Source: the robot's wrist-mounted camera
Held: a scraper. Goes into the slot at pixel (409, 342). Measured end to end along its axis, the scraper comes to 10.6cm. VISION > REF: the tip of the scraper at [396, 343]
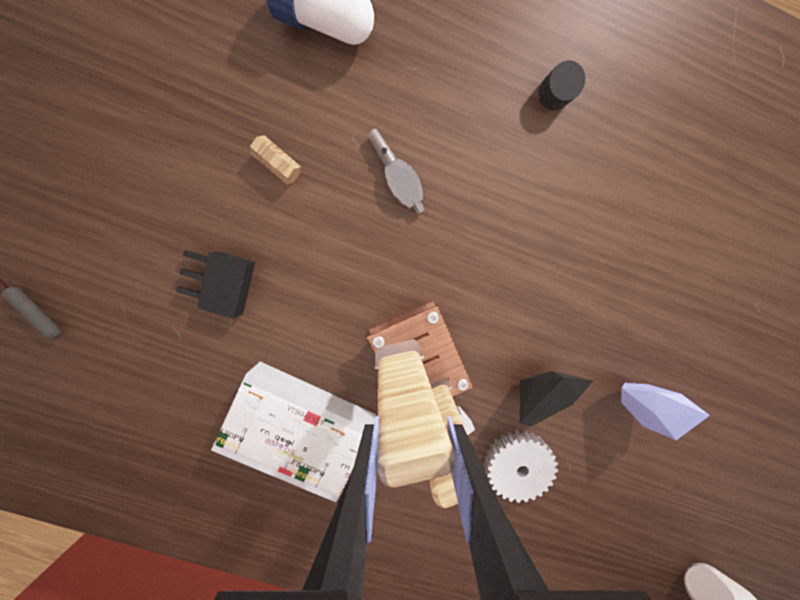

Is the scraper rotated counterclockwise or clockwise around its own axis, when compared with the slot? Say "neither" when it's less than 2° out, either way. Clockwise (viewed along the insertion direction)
Clockwise

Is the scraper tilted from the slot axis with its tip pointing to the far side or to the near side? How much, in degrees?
0.5° to the near side

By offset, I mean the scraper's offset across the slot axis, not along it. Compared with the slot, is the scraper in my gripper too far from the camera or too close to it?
It's too close to the camera.

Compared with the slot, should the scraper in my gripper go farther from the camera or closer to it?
It should go farther from the camera.

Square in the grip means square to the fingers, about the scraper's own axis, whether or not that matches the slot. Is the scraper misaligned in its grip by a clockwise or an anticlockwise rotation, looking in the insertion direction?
Anticlockwise

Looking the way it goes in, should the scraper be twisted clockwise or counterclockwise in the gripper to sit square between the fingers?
It should be twisted clockwise in the gripper.

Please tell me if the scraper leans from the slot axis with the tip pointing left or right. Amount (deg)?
1.8° left

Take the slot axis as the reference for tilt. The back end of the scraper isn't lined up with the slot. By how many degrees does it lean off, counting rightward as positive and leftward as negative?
+1.8°
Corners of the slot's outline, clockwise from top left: [390, 349], [427, 332], [429, 335], [391, 352]
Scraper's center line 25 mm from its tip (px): [399, 358]
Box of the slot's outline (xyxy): [390, 332, 429, 352]
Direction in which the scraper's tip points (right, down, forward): [-0.06, -0.18, 0.98]
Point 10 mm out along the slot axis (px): [410, 347]
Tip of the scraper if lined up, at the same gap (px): [410, 346]
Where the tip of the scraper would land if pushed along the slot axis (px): [396, 339]
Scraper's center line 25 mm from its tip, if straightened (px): [397, 358]
